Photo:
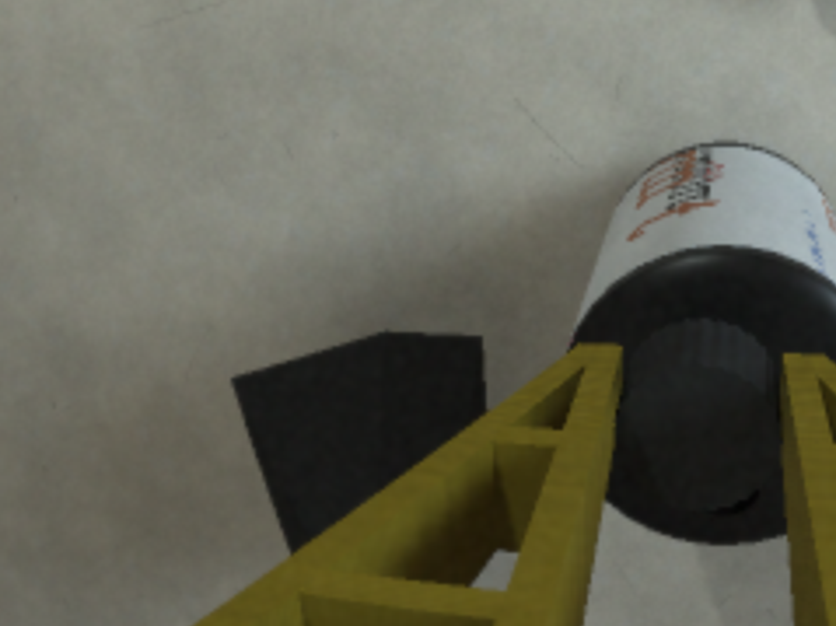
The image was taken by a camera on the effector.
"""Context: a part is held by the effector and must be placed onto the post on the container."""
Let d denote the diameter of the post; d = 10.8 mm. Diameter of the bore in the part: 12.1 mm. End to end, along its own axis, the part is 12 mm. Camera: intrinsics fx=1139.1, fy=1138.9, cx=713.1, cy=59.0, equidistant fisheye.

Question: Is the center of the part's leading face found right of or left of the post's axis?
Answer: Left

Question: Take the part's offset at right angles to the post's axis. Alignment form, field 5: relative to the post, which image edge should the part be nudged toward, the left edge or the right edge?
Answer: Right edge

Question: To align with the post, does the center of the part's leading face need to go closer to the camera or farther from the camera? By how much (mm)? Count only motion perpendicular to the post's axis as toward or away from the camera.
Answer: 13.4 mm farther

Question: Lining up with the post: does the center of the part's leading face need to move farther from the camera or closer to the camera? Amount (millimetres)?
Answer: 13.4 mm farther
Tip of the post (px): [723, 484]
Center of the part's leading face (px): [701, 389]
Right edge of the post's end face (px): [769, 485]
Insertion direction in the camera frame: [0.01, -0.15, 0.99]
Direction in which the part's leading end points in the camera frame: [0.03, -0.16, 0.99]
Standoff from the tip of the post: 1.7 mm
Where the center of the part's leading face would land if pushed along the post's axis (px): [701, 382]
